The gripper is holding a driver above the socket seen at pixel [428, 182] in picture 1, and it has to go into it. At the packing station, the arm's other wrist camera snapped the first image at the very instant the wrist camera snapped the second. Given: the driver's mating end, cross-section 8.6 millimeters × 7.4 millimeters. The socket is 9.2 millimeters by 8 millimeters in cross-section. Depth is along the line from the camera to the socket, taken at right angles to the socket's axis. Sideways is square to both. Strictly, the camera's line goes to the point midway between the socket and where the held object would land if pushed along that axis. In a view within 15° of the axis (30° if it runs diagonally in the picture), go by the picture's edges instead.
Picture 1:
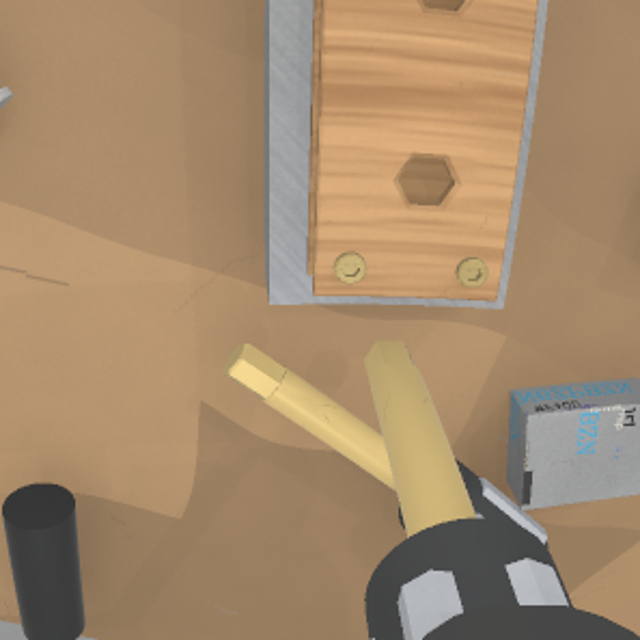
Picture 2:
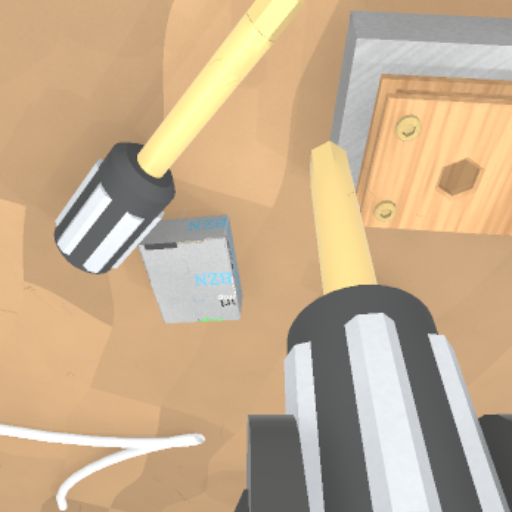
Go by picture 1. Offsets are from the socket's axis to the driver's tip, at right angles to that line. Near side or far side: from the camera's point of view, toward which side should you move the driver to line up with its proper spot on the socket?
Near side
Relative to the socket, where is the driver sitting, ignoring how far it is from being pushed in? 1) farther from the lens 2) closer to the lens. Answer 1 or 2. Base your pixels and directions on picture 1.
1
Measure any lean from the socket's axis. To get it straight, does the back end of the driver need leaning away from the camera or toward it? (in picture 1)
Away from the camera
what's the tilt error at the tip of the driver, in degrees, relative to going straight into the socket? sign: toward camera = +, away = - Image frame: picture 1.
-3°
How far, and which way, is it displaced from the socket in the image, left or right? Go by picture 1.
20.9 mm left
